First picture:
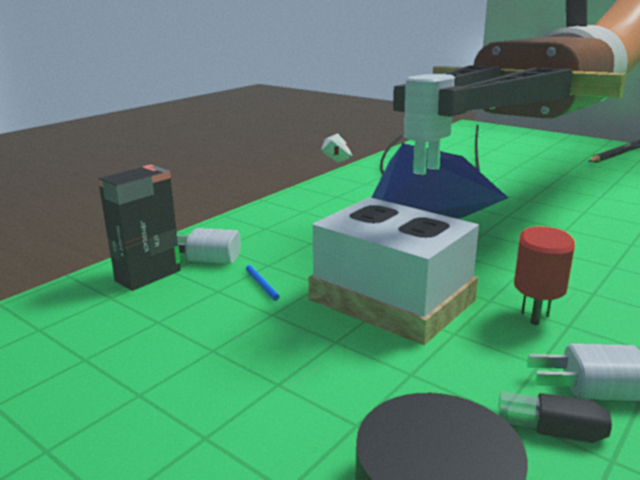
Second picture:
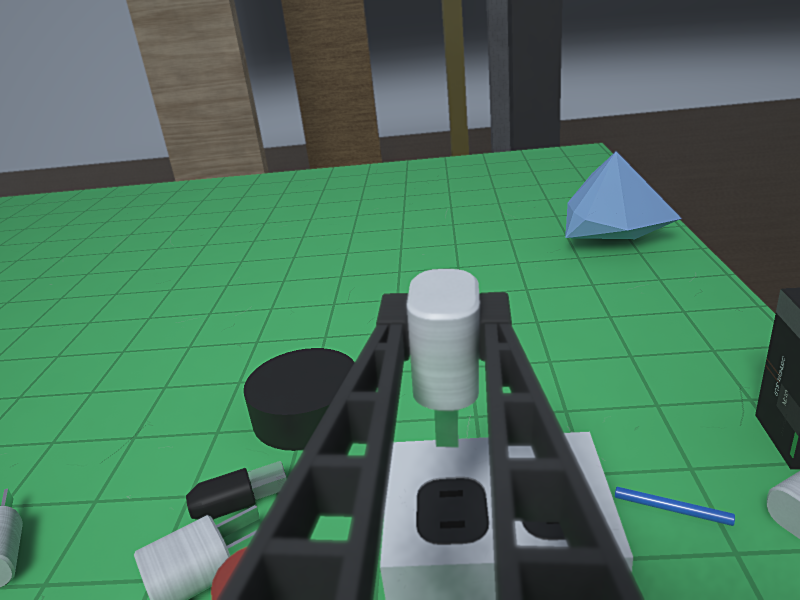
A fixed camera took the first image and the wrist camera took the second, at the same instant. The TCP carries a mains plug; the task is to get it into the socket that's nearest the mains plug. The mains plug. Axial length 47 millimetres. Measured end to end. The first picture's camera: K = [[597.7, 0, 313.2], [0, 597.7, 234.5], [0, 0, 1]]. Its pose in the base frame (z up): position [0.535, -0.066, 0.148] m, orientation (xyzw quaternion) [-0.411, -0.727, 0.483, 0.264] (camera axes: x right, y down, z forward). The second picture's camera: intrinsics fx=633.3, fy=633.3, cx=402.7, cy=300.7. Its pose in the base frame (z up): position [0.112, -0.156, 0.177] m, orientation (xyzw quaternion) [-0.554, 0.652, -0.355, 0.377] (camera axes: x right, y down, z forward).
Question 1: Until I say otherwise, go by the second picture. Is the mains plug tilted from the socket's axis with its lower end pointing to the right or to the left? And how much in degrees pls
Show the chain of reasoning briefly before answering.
Lower end at [447, 431]
30 mm back along its center line: [445, 345]
If it were straight, that would be at [440, 343]
The difference has a component of 4.6 px to the right
At about 3.74 px/mm, that's 4.6 / 3.74 = 1.2 mm
Its back end leans asin(1.2 / 30) = 2° that way, so its lower end points to the left
Answer: Left, 2 deg
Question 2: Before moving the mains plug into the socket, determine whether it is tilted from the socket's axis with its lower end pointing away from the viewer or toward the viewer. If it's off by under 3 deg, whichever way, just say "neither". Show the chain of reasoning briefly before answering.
If it were straight, the mains plug would be seen about 50° from end-on
It's seen about 49° from end-on
Its back end leans 50 - 49 = 1° toward the viewer, so its lower end points away from the viewer
Answer: neither
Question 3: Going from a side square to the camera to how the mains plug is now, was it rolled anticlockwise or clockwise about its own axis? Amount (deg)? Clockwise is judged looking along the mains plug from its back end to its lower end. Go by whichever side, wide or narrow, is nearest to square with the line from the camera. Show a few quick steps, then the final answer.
Across its lower end, its midline runs from [436, 430] to [458, 431]
Square to the camera, that would run from [436, 431] to [458, 430]
So it's rolled about 2° clockwise
Answer: Clockwise, 2 deg
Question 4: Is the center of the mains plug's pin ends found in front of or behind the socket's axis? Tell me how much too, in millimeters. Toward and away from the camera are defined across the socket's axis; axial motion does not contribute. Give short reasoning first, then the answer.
The second picture: lower end at [447, 431], socket at [451, 508]
The first picture: lower end at [426, 171], socket at [424, 227]
Let g be the gap along the axis, d the offset away from the second picture's camera, and s the offset to the right in the second picture
s ≈ 0.7 mm
In the second picture it looks 21.4 mm out along the axis: 0.69 g + 0.72 d = 21.4
In the first picture it looks 28.5 mm out along the axis: 0.93 g - 0.34 d + 0.17 s = 28.5
Solving: g = 30.6 mm, d = 0.4 mm
Answer: Behind, 0.4 mm
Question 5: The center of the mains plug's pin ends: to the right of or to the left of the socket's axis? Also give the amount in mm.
Right, 0.7 mm
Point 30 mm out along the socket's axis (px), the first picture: [427, 172]
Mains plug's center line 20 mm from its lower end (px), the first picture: [427, 132]
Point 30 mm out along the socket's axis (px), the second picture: [445, 433]
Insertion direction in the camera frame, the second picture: [0.10, 0.88, 0.46]
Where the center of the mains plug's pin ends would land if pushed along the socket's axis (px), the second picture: [454, 508]
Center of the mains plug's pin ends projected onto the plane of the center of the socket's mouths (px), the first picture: [422, 226]
